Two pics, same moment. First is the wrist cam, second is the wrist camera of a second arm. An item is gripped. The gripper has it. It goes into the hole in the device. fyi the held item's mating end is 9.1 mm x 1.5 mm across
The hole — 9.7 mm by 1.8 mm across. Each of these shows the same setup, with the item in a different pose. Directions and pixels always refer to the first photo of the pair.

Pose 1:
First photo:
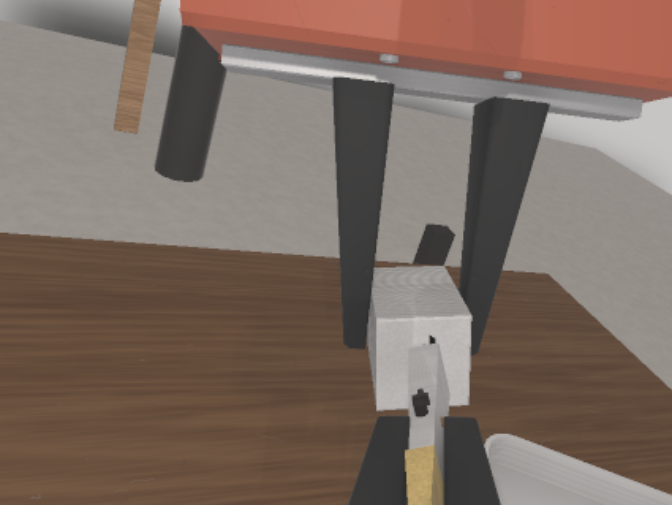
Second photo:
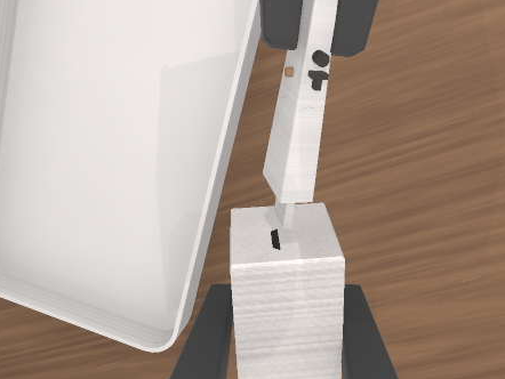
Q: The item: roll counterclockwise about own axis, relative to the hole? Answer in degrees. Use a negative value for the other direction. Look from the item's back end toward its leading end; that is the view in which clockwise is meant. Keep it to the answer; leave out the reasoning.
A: 13

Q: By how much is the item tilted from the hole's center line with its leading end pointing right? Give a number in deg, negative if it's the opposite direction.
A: 8

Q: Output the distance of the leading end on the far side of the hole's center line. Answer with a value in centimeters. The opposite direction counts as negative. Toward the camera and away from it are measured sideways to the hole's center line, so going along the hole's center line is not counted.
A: -0.10

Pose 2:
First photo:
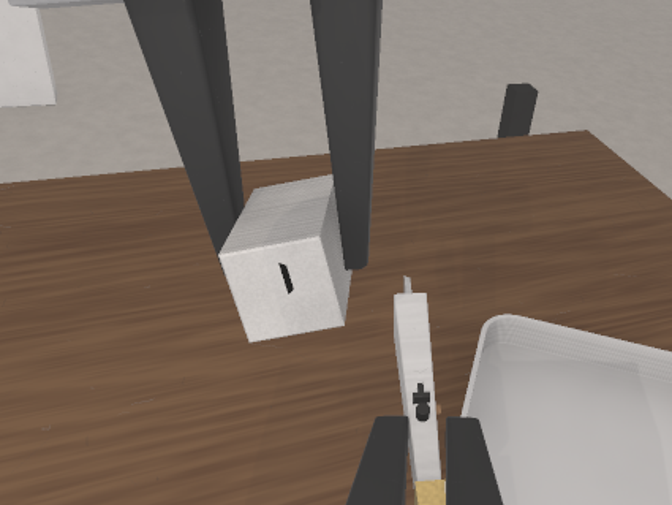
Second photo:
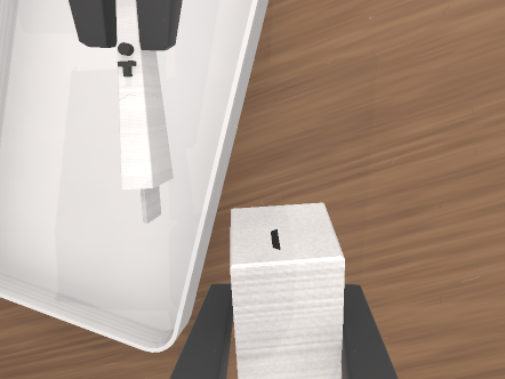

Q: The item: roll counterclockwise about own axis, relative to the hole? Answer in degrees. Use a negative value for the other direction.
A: -11

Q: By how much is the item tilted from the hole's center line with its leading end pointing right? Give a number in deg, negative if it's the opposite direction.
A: -6

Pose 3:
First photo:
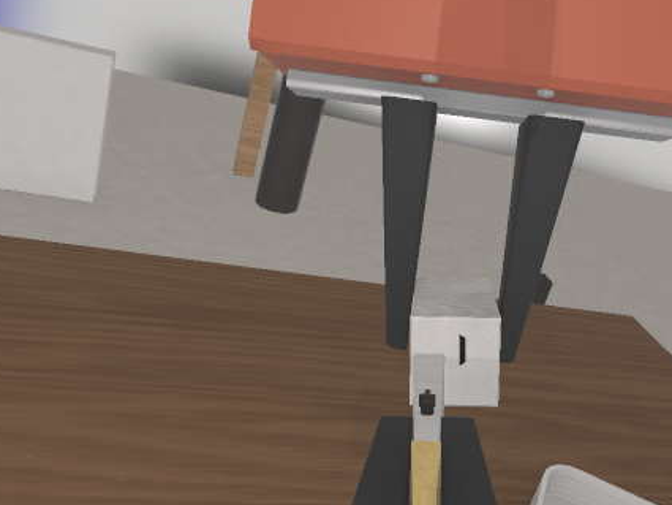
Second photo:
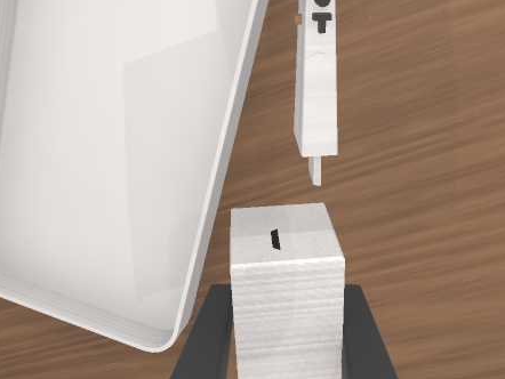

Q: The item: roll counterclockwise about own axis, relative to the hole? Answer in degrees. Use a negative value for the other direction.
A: 0

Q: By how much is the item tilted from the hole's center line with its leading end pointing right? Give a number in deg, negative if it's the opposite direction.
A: 0

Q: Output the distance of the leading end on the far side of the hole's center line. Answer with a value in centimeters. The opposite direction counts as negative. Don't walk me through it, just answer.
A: -0.09
